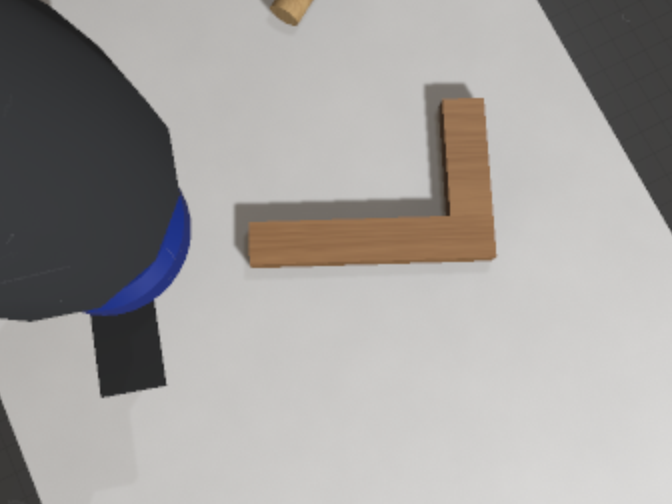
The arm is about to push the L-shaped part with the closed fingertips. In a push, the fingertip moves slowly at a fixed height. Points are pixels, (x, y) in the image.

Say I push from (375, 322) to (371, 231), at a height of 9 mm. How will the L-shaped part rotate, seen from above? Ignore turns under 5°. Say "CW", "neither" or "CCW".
CW
